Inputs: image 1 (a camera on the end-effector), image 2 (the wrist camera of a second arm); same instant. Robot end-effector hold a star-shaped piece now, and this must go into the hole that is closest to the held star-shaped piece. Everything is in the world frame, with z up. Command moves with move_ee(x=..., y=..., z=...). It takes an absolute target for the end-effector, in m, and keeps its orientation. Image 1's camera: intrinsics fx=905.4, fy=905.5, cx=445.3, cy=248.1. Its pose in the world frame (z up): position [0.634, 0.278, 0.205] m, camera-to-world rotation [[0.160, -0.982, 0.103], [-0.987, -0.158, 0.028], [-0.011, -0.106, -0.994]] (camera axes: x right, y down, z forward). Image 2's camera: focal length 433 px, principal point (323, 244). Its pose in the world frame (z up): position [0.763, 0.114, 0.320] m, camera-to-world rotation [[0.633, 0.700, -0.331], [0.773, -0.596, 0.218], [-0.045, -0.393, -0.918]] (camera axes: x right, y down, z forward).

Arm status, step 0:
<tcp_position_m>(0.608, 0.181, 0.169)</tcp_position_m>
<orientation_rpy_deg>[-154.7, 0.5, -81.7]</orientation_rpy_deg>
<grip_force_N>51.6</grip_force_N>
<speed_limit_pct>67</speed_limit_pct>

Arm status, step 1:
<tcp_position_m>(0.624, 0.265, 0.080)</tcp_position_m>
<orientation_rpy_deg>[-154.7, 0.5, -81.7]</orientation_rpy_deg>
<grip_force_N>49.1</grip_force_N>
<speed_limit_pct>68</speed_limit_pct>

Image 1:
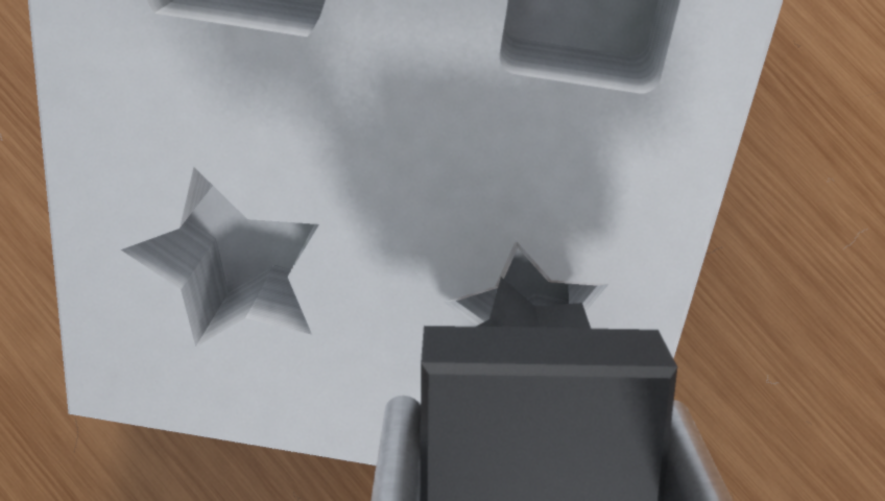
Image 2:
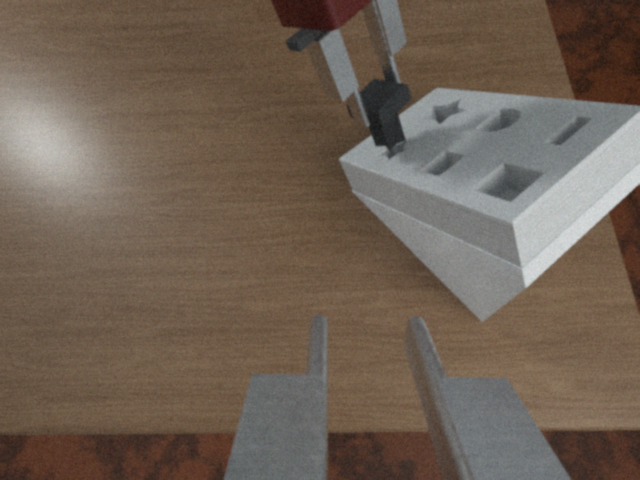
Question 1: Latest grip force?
49.1 N
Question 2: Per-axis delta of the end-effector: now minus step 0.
(0.016, 0.084, -0.089)
